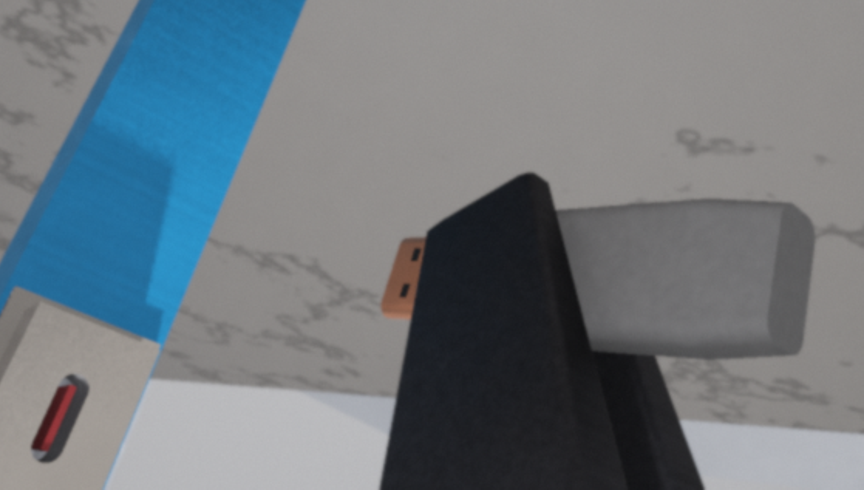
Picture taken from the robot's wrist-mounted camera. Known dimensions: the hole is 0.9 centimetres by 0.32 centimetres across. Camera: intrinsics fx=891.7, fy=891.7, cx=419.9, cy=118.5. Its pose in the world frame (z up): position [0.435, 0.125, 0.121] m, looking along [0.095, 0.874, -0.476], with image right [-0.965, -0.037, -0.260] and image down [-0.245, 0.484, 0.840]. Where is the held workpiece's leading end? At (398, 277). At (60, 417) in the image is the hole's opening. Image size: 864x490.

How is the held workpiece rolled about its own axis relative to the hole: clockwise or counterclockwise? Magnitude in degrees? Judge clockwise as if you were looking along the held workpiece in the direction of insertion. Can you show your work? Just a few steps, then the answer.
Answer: Across its tip, its midline runs from (385, 317) to (410, 239)
Matched to the hole, that would run from (384, 316) to (411, 239)
So it's rolled about 2° counterclockwise
=> 2° counterclockwise
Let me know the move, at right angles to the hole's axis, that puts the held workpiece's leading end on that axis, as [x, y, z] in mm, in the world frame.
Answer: [16.4, -10.4, 20.1]
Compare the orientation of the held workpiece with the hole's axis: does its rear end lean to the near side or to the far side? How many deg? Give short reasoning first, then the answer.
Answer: Tip at (398, 277)
30 mm back along its center line: (652, 277)
If it were straight, that would be at (617, 220)
The difference has a component of 26.1 px to the far side
At about 9.39 px/mm, that's 26.1 / 9.39 = 2.8 mm
Its rear end leans asin(2.8 / 30) = 5° that way, so its tip points to the near side
=> 5° to the far side
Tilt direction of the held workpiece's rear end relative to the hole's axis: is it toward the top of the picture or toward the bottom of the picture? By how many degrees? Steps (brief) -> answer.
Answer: Tip at (398, 277)
30 mm back along its center line: (652, 277)
If it were straight, that would be at (617, 220)
The difference has a component of 61.8 px toward the bottom of the picture
At about 13.94 px/mm, that's 61.8 / 13.94 = 4.4 mm
Its rear end leans asin(4.4 / 30) = 8° that way, so its tip points toward the top of the picture
=> 8° down
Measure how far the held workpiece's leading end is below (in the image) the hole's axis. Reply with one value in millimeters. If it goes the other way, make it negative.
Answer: -7.1
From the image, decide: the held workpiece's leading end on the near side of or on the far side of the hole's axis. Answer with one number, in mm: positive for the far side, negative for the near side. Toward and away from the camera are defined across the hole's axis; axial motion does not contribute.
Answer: 27.0
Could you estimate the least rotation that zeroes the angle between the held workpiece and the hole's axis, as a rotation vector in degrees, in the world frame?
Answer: [4, -2, 9]
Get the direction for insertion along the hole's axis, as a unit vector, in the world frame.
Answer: [0.54, 0.84, 0.00]
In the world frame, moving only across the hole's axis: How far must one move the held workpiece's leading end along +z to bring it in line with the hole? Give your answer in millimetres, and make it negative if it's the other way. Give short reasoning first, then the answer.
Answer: Move toward the bottom of the picture ≈ 7.1 mm, along [-0.44, 0.28, 0.86]
Move to the far side ≈ -27.0 mm, along [-0.72, 0.46, -0.52]
z: 7.1 × 0.86 + -27.0 × -0.52 = 20.1 mm
=> 20.1
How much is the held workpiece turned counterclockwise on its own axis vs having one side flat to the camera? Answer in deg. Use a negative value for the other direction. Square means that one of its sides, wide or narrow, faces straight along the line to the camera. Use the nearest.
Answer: -22
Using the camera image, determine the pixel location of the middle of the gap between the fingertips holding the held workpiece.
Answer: (515, 220)
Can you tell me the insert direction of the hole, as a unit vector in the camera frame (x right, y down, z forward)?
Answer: [-0.55, 0.28, 0.79]
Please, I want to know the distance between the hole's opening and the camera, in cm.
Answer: 10.3 cm
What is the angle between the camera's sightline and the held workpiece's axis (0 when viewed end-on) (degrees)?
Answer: 39
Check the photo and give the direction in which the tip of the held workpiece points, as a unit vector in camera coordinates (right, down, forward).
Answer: [-0.64, 0.13, 0.75]
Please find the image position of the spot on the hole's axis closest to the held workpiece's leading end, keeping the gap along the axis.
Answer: (133, 413)
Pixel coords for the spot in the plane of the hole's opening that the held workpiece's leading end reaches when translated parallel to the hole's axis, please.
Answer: (288, 306)
